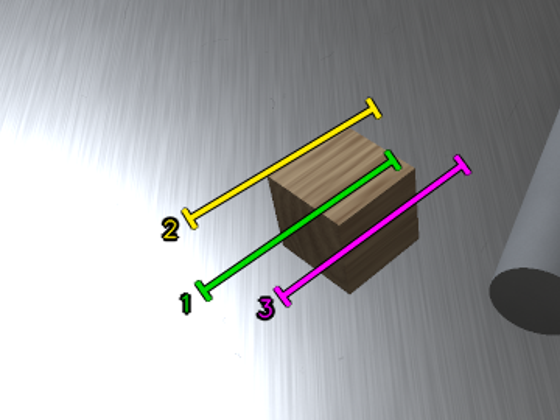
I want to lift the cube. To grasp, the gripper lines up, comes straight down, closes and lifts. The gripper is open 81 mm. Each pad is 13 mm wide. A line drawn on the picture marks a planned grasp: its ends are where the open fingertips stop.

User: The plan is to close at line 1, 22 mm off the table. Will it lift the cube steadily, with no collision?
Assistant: Yes
